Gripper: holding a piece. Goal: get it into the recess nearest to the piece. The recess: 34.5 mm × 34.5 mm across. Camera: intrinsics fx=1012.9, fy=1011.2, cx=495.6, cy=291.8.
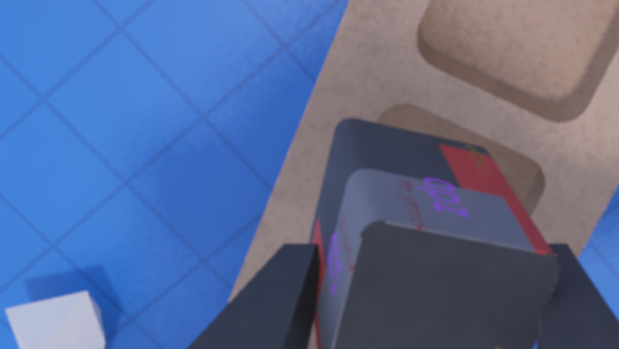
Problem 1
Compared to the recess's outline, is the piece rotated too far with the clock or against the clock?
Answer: against

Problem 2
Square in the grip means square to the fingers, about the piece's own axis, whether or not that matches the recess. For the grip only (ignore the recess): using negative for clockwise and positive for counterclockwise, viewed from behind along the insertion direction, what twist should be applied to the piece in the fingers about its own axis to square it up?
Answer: 17°

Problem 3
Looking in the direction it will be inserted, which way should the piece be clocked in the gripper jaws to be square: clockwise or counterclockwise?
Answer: Counterclockwise

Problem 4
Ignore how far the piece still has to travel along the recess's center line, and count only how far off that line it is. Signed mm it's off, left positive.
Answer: 7.1 mm

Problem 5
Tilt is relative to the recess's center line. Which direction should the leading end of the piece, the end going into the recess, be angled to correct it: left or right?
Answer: right

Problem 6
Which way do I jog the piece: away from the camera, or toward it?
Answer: away

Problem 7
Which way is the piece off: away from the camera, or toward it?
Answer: toward

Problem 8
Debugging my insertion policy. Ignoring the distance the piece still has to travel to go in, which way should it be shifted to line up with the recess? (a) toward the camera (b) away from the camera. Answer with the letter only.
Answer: b
